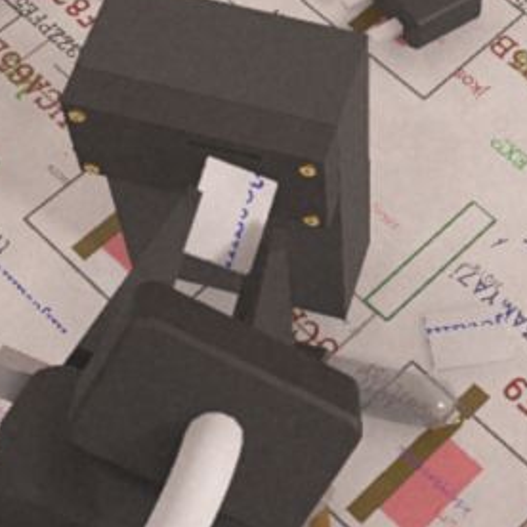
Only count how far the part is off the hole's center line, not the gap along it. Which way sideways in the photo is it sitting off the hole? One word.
right

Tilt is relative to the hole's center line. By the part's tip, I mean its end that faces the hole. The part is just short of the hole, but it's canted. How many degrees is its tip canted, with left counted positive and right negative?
+3°

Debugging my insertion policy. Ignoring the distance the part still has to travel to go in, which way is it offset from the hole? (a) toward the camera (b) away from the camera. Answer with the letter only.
b

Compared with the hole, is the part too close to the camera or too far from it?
Too far

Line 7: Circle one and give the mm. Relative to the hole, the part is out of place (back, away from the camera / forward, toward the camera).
Back, away from the camera, 3.1 mm

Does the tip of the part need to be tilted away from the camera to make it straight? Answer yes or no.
yes

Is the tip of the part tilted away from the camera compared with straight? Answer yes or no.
no

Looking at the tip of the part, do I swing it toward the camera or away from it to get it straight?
Away
